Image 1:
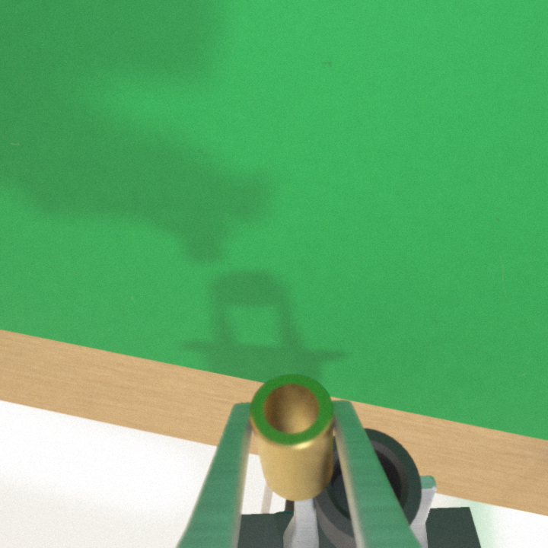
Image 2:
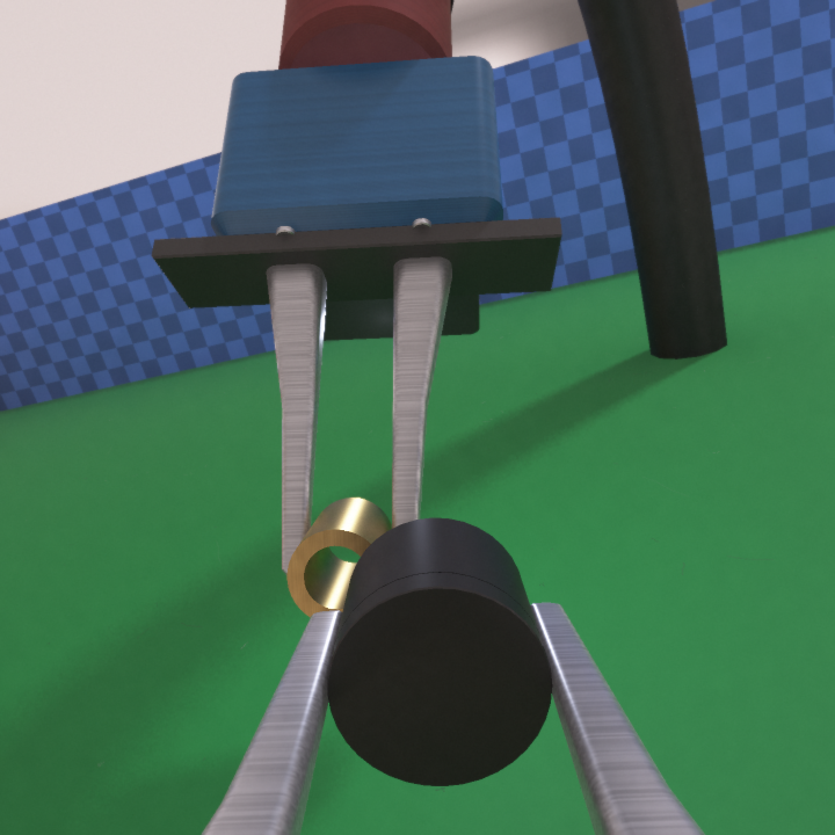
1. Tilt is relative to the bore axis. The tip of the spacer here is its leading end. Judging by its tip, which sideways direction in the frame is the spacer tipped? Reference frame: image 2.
Left
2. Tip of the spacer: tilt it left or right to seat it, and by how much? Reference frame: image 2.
Right by 2°
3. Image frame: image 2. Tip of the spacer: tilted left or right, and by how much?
Left by 2°
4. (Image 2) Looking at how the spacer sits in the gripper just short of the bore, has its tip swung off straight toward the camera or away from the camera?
Its tip has swung 6° toward the camera.
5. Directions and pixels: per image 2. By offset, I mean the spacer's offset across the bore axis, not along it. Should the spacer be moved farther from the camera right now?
No
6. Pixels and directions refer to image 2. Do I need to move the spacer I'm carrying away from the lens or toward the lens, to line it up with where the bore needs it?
I need to move it toward the lens.
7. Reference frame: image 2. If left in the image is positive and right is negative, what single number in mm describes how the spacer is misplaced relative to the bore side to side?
+18 mm
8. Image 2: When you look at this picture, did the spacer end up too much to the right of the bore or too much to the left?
left
